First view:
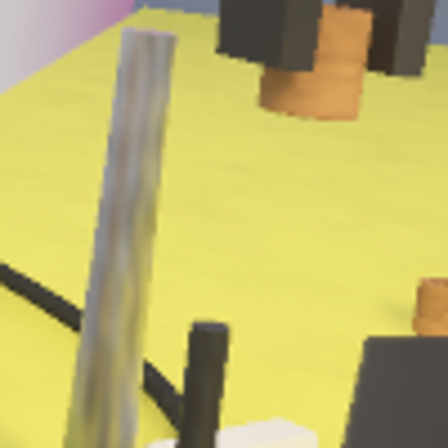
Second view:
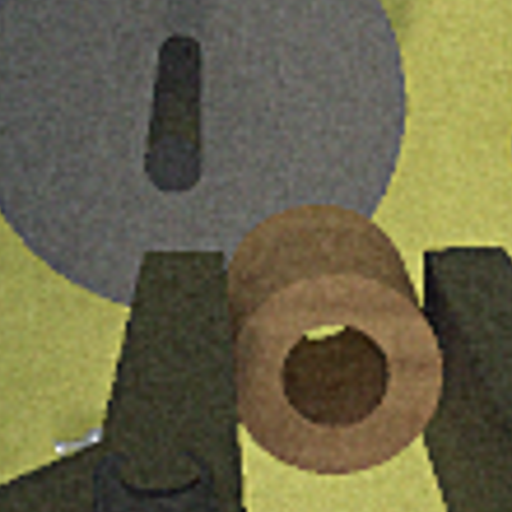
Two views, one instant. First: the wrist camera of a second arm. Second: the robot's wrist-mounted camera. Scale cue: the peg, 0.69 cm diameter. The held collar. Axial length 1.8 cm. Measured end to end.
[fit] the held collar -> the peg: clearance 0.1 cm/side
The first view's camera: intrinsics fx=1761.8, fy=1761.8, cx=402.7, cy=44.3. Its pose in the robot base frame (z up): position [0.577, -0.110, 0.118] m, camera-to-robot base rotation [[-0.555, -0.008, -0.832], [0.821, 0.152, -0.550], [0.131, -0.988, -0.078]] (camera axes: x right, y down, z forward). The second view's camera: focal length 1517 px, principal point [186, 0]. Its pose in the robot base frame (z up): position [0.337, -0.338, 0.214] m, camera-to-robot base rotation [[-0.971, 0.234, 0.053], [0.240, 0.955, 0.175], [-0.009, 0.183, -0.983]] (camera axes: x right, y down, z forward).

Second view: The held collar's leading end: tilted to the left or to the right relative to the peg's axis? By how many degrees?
1° left

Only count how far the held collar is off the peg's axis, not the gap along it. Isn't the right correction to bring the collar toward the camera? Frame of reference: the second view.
Yes

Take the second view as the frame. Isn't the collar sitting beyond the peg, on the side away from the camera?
Yes

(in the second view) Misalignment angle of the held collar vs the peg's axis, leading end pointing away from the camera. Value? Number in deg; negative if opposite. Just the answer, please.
0
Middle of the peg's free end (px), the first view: [211, 325]
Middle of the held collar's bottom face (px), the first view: [307, 112]
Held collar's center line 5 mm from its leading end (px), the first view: [311, 83]
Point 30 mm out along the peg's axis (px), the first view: [233, 147]
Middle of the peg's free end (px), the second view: [173, 165]
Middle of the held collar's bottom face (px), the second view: [315, 292]
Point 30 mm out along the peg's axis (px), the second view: [168, 255]
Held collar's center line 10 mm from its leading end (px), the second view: [326, 335]
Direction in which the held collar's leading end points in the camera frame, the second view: [0.00, -0.18, 0.98]
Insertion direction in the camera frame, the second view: [0.01, -0.18, 0.98]
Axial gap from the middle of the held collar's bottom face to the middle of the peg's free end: 36.2 mm
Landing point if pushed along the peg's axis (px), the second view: [292, 175]
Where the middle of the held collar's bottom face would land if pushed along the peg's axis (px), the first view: [280, 322]
